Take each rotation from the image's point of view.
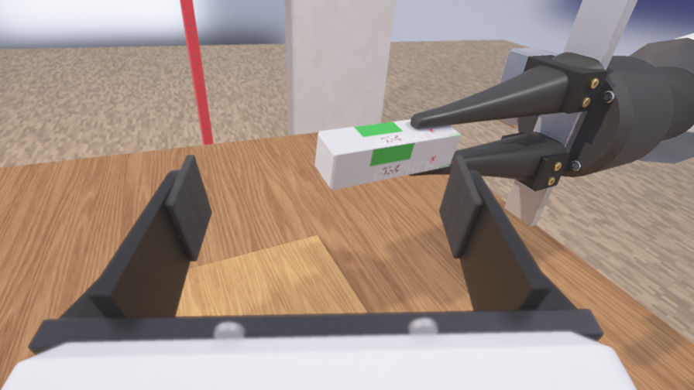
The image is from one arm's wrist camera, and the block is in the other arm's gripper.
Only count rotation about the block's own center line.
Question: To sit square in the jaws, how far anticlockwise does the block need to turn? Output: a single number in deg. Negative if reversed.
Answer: 8
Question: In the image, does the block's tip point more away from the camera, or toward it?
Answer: toward
